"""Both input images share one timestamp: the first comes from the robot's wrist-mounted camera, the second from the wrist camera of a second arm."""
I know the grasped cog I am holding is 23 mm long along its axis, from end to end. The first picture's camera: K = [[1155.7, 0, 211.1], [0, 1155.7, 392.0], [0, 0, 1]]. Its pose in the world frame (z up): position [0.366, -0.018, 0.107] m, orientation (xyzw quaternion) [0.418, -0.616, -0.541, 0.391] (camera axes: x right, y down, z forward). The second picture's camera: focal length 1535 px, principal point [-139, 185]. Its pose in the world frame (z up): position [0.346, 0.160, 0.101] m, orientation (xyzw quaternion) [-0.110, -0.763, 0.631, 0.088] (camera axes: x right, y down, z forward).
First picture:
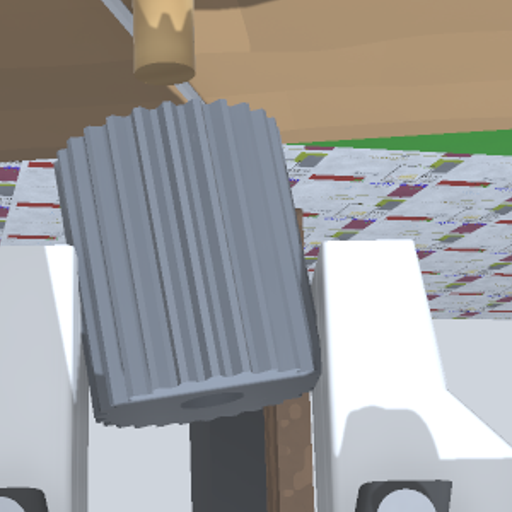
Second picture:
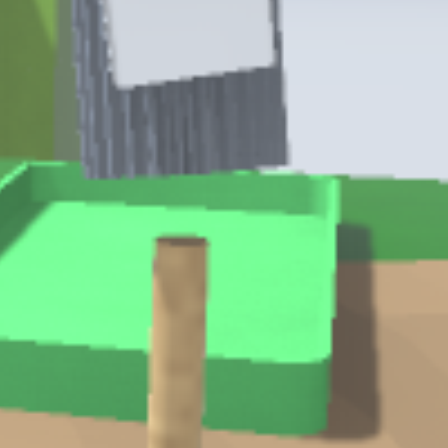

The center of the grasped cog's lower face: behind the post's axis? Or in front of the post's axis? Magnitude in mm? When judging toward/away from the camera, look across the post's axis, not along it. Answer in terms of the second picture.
0.0 mm
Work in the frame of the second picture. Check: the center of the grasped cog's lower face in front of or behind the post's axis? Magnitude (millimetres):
0.0 mm
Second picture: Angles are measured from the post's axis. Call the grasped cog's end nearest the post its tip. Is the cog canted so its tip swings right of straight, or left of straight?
Right
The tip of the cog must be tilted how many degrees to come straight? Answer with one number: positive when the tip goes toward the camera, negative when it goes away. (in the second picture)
-8°
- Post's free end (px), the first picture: [164, 74]
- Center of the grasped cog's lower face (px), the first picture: [166, 151]
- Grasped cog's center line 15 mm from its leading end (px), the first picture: [195, 308]
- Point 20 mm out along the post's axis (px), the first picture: [170, 288]
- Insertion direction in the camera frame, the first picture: [-0.03, -0.99, 0.11]
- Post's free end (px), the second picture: [181, 240]
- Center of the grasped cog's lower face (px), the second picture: [184, 170]
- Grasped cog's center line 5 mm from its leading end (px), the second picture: [181, 122]
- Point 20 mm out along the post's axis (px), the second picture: [188, 47]
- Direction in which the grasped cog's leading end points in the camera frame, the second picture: [0.07, 1.00, 0.04]
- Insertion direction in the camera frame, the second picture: [0.00, 0.98, 0.19]
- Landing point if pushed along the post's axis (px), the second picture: [181, 240]
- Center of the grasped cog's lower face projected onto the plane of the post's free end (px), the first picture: [164, 74]
